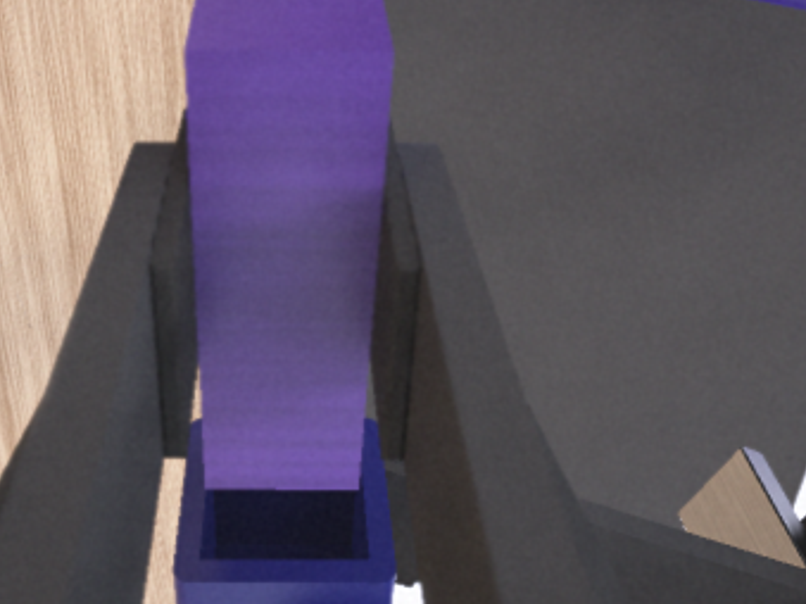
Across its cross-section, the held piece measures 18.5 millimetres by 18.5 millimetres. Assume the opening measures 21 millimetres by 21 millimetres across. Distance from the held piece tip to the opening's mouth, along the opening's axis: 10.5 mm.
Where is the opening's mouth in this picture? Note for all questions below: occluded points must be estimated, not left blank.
(284, 492)
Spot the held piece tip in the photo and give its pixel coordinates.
(282, 429)
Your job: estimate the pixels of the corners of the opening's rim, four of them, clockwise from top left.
(211, 433), (358, 433), (369, 560), (199, 560)
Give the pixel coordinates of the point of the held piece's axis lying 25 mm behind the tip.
(284, 278)
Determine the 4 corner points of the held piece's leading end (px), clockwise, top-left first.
(215, 376), (350, 377), (358, 490), (205, 488)
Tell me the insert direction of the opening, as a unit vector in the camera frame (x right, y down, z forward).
[-0.01, 0.88, 0.48]
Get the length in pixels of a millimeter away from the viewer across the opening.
6.0
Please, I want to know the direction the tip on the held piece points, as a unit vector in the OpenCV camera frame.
[-0.02, 0.85, 0.53]
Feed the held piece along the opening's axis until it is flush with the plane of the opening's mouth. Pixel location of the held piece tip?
(282, 486)
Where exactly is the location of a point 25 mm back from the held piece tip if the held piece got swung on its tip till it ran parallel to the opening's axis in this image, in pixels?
(283, 270)
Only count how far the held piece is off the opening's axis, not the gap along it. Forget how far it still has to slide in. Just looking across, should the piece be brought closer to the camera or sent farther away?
closer
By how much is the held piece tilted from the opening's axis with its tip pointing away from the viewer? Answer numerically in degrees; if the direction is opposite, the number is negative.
+3
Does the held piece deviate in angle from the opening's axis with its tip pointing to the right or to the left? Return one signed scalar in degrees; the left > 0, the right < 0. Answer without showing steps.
0
